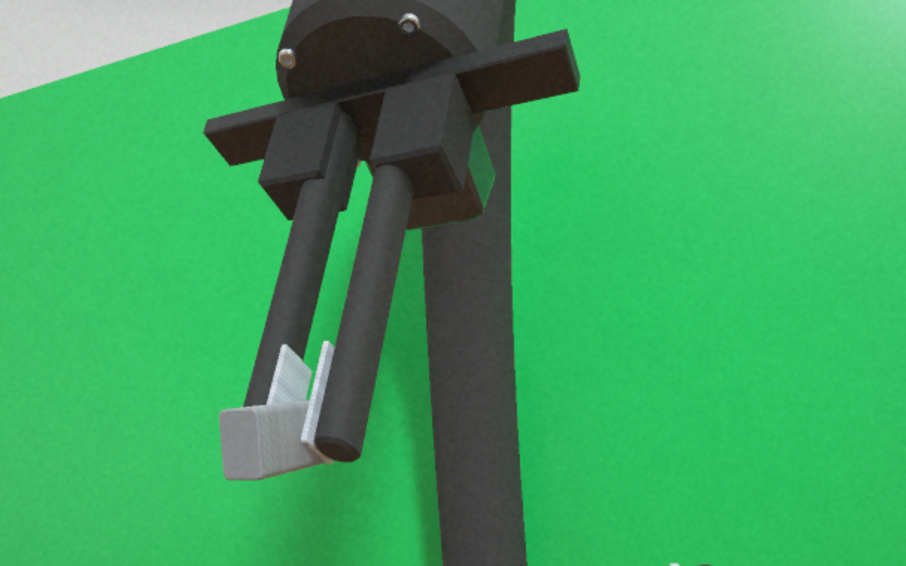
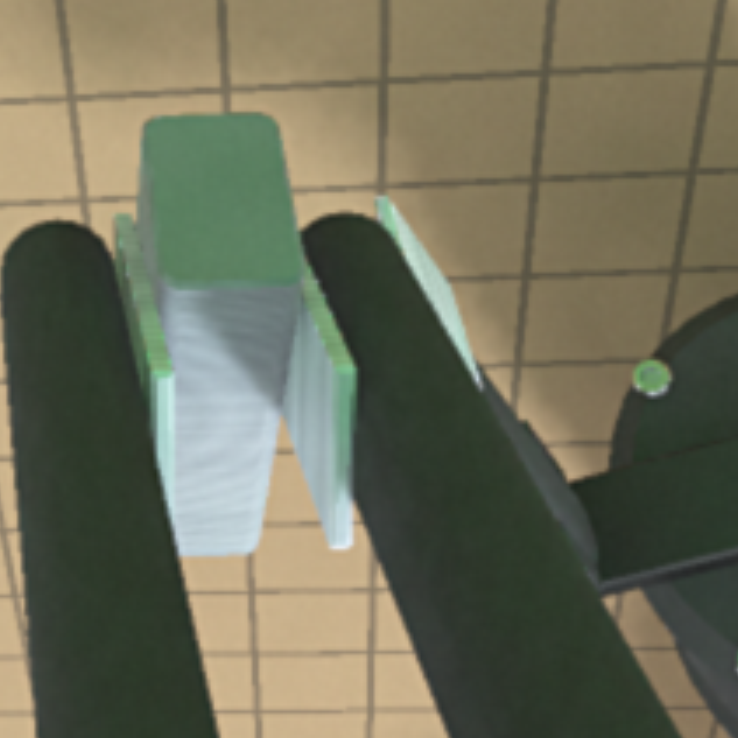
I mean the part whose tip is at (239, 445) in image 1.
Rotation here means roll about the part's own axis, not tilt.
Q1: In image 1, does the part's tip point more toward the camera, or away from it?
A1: Toward
